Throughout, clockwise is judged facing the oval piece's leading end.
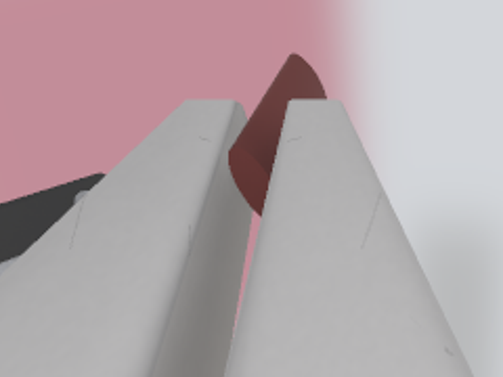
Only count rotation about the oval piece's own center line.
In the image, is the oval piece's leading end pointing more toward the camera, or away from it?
away
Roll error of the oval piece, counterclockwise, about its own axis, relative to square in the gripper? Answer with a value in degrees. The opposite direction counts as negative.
-28
